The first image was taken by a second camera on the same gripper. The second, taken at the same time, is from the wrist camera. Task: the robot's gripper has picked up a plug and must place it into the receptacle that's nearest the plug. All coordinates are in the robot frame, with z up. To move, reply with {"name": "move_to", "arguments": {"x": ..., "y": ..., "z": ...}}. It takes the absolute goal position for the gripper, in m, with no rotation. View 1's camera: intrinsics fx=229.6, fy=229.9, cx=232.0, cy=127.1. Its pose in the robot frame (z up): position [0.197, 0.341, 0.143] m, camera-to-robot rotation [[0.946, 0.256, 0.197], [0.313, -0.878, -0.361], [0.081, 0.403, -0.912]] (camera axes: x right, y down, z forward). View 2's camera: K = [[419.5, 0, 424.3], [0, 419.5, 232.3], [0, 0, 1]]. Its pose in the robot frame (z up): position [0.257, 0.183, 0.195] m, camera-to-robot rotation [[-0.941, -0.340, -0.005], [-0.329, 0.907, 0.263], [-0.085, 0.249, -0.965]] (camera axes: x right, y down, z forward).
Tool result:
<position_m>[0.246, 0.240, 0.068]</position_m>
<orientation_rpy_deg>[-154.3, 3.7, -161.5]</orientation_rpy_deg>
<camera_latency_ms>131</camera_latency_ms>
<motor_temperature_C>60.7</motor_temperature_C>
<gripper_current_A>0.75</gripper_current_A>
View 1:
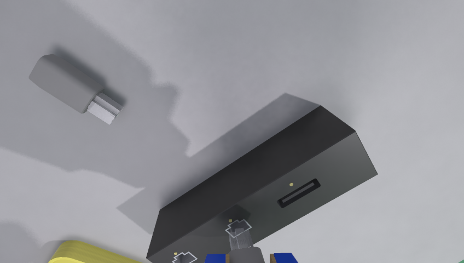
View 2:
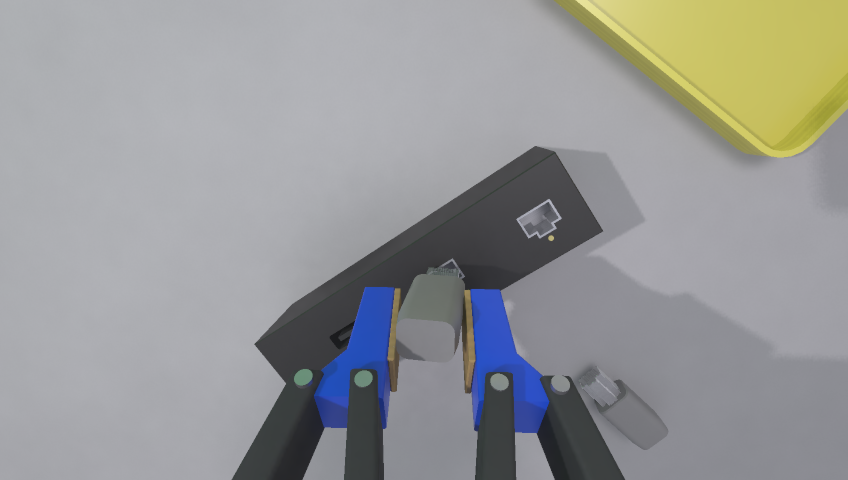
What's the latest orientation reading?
[-154.3, 3.7, -161.5]
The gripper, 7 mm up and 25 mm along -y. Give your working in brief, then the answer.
Now at [0.246, 0.240, 0.068]
Move by [0.000, -0.025, 0.007]
x: 0.246 + 0.000 = 0.246
y: 0.240 - 0.025 = 0.215
z: 0.068 + 0.007 = 0.075
Answer: {"name": "move_to", "arguments": {"x": 0.246, "y": 0.215, "z": 0.075}}
